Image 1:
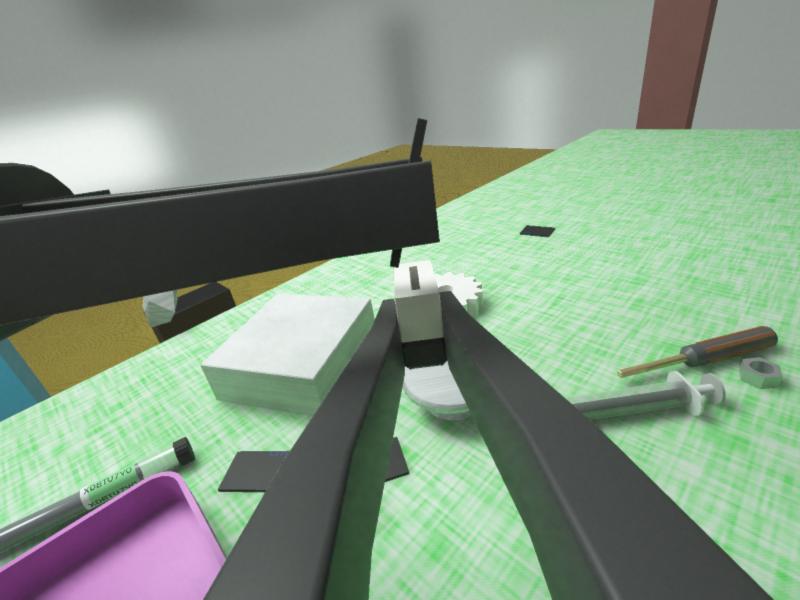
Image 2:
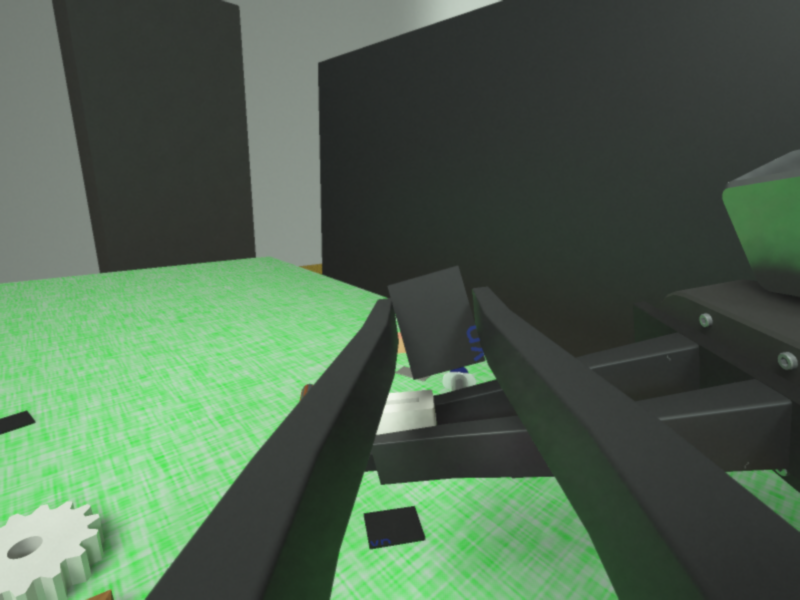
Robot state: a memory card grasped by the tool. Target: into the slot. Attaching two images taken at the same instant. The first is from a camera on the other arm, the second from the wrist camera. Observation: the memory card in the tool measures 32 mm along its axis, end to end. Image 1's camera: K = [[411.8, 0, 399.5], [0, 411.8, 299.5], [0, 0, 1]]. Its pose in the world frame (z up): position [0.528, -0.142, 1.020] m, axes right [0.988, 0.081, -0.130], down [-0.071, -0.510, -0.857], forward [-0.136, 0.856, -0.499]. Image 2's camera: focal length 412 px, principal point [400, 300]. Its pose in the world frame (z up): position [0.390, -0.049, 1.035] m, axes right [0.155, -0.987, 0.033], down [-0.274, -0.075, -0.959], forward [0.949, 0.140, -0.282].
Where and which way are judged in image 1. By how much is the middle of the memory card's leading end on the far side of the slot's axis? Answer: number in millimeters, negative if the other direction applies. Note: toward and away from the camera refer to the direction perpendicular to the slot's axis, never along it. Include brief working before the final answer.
Image 1: leading end at [394, 262], slot at [414, 276]
Image 2: leading end at [449, 370], slot at [383, 403]
Let g be the gap along the axis, d the offset away from image 1's camera, and s the offset to the right in image 1
s ≈ -5.0 mm
In image 1 it looks 4.4 mm out along the axis: 0.95 g + 0.3 d + 0.01 s = 4.4
In image 2 it looks 22.8 mm across the axis (right is positive): -0.99 d + 0.15 s = 22.8
Solving: g = 12.2 mm, d = -23.8 mm
So: -23.8

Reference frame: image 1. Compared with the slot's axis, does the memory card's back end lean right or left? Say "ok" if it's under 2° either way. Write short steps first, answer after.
Leading end at [394, 262]
30 mm back along its center line: [417, 139]
If it were straight, that would be at [375, 135]
The difference has a component of 42.1 px right
At about 4.28 px/mm, that's 42.1 / 4.28 = 9.8 mm
Its back end leans asin(9.8 / 30) = 19° that way, so its leading end points left
So: right

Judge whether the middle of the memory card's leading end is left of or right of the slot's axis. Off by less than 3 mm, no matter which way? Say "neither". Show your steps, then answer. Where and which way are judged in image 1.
Leading end at [394, 262], slot at [414, 276]
Gap along the axis ≈ 12.2 mm
Pushed straight in, it lands at [400, 306]
Its miss has a component of 17.3 px left
Scale that way ≈ 3.44 px/mm
Offset = 17.3 / 3.44 = 5.0 mm
So: left

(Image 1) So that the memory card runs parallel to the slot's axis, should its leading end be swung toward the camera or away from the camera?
away
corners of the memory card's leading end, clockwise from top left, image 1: [390, 256], [397, 258], [398, 268], [389, 266]
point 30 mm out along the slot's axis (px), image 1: [401, 179]
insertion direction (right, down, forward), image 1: [0.14, 0.93, 0.35]
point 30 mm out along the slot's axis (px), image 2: [370, 322]
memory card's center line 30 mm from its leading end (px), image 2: [424, 281]
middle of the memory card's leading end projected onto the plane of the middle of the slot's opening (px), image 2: [452, 403]

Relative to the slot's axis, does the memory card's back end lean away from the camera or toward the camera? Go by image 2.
away

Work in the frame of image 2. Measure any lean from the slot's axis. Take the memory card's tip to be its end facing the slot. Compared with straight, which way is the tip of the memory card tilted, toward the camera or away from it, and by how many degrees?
Toward the camera, 20°
